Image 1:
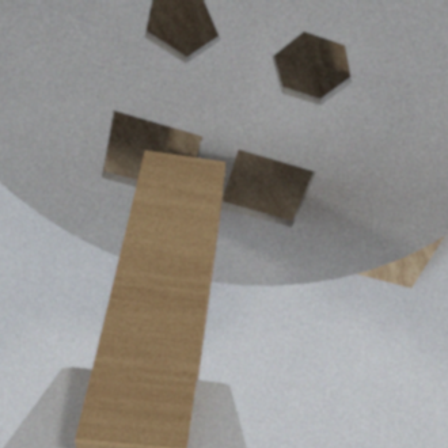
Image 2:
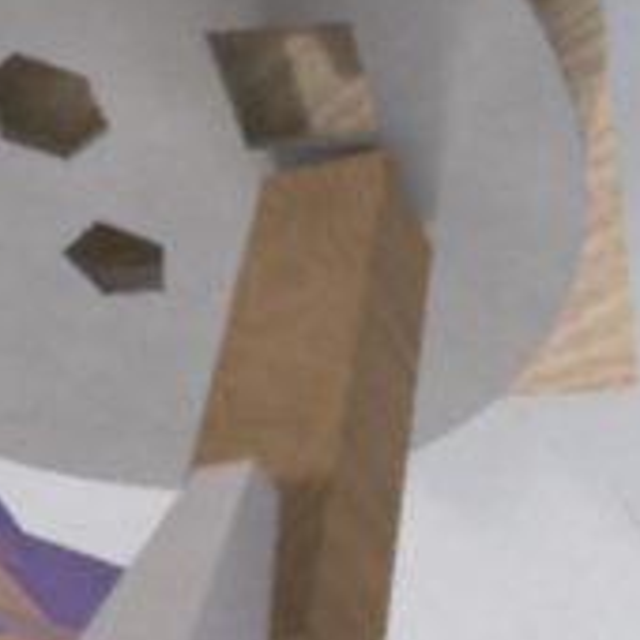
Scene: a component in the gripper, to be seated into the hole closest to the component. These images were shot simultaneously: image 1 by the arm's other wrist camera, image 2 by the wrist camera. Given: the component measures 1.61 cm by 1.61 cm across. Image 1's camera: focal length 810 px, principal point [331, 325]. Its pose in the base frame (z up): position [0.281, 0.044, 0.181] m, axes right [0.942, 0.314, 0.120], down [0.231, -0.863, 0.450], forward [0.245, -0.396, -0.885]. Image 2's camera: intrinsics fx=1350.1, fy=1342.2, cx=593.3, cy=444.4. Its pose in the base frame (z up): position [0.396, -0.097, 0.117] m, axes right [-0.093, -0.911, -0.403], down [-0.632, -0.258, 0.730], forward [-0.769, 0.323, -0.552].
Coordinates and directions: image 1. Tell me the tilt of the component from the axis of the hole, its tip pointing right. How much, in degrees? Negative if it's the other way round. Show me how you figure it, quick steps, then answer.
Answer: Tip at [184, 185]
50 mm back along its center line: [148, 377]
If it were straight, that would be at [144, 376]
The difference has a component of 4.6 px right
At about 6.05 px/mm, that's 4.6 / 6.05 = 0.8 mm
Its back end leans asin(0.8 / 50) = 1° that way, so its tip points left
=> -1
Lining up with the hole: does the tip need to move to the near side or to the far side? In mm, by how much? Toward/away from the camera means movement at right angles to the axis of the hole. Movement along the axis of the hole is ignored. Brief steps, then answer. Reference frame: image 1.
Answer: Image 1: tip at [184, 185], hole at [151, 157]
Image 2: tip at [350, 210], hole at [345, 246]
Let g be the gap along the axis, d the offset away from image 1's camera, and s the offset to the right in image 1
s ≈ 7.8 mm
In image 1 it looks 3.6 mm out along the axis: 0.64 g + 0.77 d - 0.03 s = 3.6
In image 2 it looks -4.4 mm out along the axis: 0.68 g - 0.27 d - 0.68 s = -4.4
Solving: g = 2.5 mm, d = 2.9 mm
=> 2.9 mm to the near side
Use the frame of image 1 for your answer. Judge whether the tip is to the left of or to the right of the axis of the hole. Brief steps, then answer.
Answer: Tip at [184, 185], hole at [151, 157]
Gap along the axis ≈ 2.4 mm
Pushed straight in, it lands at [185, 178]
Its miss has a component of 38.6 px right
Scale that way ≈ 4.93 px/mm
Offset = 38.6 / 4.93 = 7.8 mm
=> right
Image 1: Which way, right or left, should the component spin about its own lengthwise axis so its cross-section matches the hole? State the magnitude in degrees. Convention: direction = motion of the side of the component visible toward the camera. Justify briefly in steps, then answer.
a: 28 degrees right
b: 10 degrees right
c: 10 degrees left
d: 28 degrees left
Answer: Across its tip, its midline runs from [147, 180] to [220, 190]
Matched to the hole, that would run from [148, 175] to [219, 194]
So it's rolled about 10° left
=> b
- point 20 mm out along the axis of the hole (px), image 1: [134, 223]
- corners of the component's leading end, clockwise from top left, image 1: [147, 151], [223, 162], [218, 217], [147, 207]
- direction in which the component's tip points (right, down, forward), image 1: [0.00, -0.76, 0.65]
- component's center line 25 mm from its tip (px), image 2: [324, 353]
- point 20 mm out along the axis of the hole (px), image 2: [326, 356]
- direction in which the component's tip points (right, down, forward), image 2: [0.00, -0.76, 0.65]
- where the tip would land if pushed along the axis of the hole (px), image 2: [352, 198]
